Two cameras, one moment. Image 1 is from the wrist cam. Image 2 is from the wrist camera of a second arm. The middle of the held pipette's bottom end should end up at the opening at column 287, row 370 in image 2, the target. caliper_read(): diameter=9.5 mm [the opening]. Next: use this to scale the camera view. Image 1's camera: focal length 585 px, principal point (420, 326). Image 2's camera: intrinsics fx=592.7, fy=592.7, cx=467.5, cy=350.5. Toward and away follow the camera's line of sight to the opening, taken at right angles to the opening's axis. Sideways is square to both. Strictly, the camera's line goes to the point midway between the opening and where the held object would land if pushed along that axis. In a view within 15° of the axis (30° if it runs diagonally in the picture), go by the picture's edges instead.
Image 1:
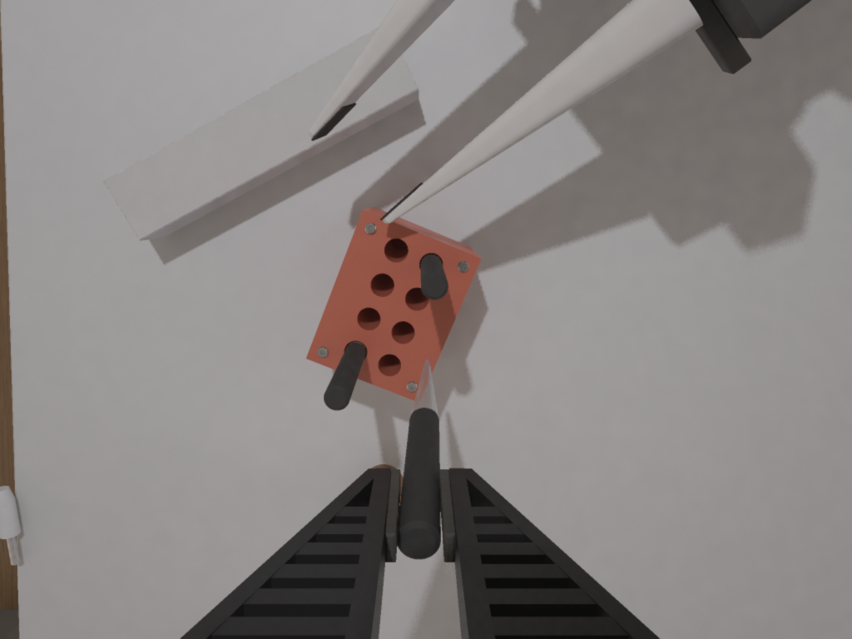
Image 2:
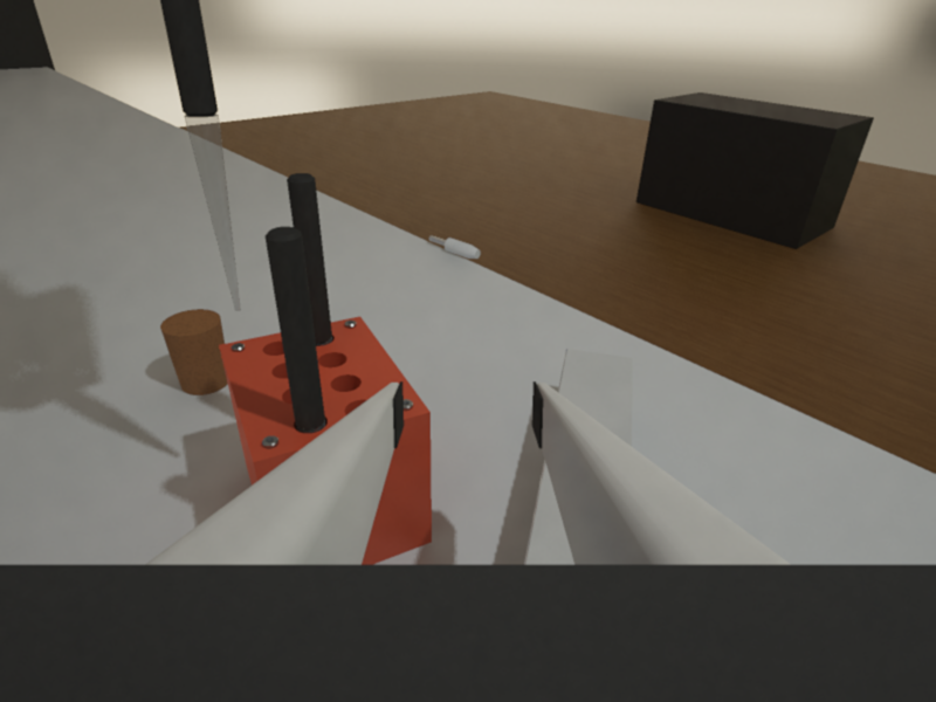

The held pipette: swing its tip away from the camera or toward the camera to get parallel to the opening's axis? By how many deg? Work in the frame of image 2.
2.2° away
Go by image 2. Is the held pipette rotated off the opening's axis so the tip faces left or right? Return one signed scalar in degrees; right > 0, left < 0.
-0.6
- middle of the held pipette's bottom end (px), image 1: (427, 361)
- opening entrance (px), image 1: (403, 332)
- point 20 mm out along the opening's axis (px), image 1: (401, 344)
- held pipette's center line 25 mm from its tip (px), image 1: (426, 384)
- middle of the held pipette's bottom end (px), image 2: (238, 310)
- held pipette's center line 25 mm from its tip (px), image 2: (222, 227)
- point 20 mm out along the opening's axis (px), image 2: (278, 315)
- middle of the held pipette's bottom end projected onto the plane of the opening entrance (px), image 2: (251, 376)
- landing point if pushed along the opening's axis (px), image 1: (426, 345)
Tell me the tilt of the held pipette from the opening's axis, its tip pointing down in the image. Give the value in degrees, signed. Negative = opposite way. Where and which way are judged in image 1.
-1.6
